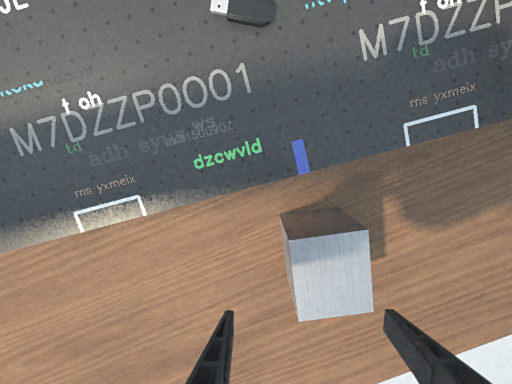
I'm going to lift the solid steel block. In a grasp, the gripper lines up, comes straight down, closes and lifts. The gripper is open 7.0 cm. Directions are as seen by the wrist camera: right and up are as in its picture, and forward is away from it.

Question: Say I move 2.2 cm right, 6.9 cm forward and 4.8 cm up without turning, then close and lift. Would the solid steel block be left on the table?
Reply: Yes
